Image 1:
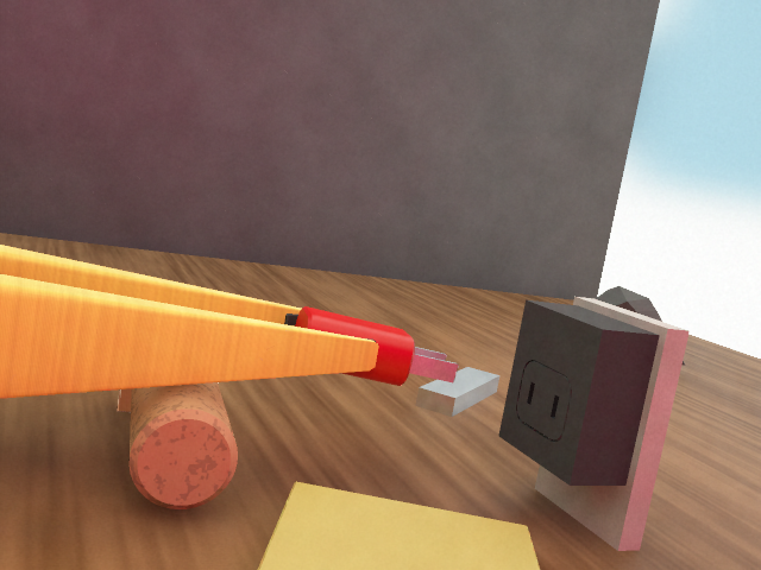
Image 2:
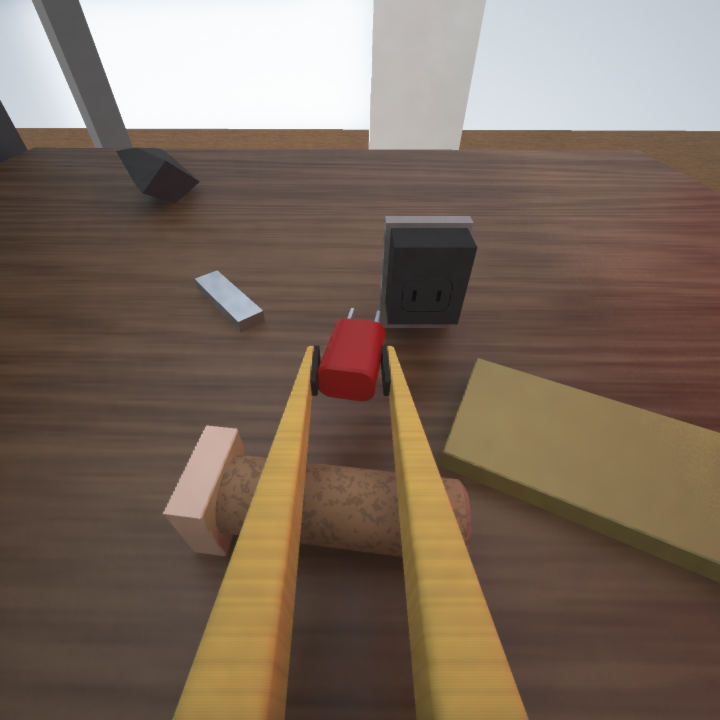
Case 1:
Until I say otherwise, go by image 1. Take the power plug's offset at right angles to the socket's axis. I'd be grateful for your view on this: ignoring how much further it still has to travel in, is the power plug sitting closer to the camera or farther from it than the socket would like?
farther
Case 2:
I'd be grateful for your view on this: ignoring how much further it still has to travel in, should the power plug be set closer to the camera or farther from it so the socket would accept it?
closer
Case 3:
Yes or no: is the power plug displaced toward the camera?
No
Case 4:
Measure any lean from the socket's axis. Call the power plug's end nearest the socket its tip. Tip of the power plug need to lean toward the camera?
No
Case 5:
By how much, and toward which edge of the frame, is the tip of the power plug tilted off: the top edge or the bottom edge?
9° toward the bottom edge
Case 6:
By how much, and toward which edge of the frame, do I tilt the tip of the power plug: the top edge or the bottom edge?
9° toward the top edge
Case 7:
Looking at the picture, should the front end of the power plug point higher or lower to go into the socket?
higher
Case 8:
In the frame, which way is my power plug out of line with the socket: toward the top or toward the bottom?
top
